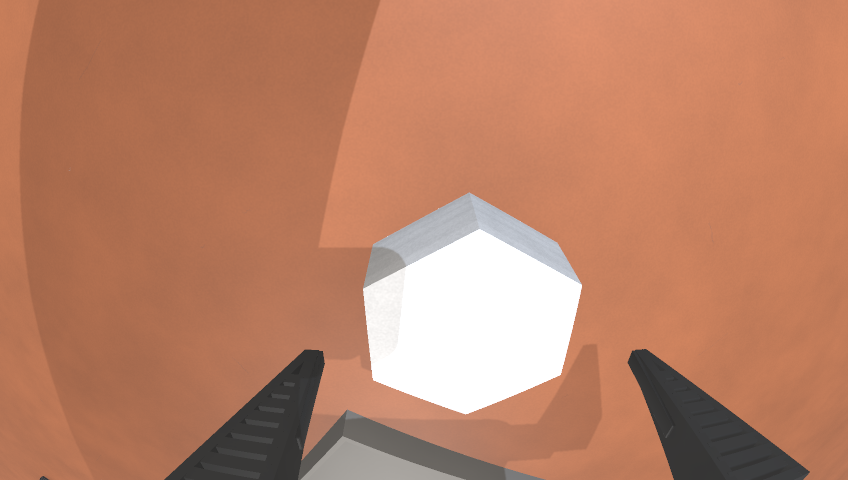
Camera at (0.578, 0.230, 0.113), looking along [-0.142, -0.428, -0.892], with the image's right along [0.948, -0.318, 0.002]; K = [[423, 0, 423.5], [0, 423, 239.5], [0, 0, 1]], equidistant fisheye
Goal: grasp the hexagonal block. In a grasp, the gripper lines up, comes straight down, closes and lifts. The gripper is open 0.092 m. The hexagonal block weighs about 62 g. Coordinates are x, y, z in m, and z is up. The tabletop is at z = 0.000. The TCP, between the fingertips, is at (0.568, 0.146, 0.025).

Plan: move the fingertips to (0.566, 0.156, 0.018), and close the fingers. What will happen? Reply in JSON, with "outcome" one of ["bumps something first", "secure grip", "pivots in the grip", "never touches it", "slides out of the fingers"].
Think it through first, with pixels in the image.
Open fingertips: (308, 317) and (614, 320)
Their height above the table: 0.018 m
Way in: clear.
The fingers overlap it by 0.006 m from their tips.
Width at the pads: 0.056 m
Once gripped, the pads press on it head-on.
Weight: about 62 g
Center of mass: (468, 311), 0.001 m horizontally from the middle of where it's gripped
The pads can hold that.
Answer: {"outcome": "secure grip"}

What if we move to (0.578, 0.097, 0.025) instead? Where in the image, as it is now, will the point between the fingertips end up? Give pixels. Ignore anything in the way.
(541, 444)

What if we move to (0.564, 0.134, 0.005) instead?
(475, 348)

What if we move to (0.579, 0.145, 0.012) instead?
(514, 324)
